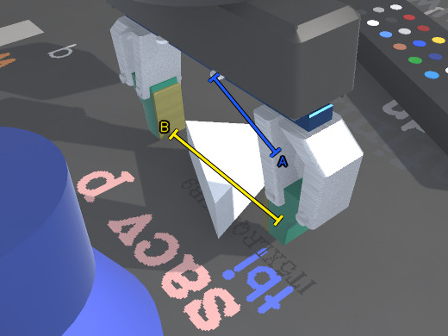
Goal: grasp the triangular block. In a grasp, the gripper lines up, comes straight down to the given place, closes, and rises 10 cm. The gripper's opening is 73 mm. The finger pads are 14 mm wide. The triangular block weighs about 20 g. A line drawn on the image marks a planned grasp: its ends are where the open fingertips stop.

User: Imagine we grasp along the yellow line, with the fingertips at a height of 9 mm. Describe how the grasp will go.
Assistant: It's held firmly, and lifts cleanly.
